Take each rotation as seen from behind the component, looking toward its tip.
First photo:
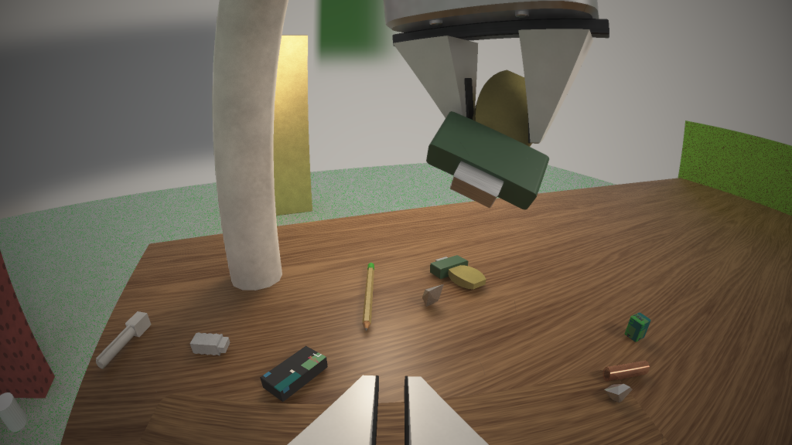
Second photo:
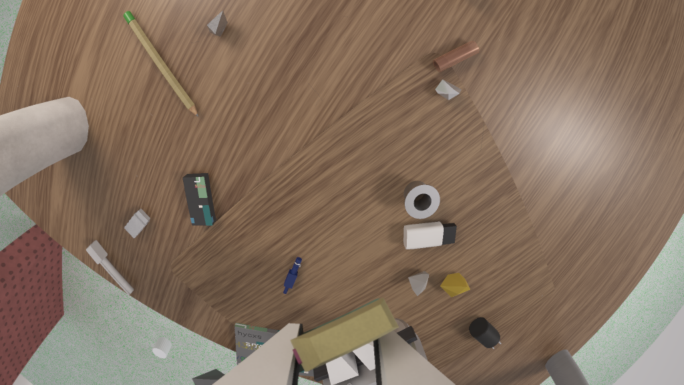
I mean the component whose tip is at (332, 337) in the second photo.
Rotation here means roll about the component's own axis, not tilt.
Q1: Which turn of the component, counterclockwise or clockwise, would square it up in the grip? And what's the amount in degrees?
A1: clockwise, 27°

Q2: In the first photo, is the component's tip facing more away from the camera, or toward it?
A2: toward

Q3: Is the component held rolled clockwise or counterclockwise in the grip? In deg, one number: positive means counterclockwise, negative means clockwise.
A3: 27
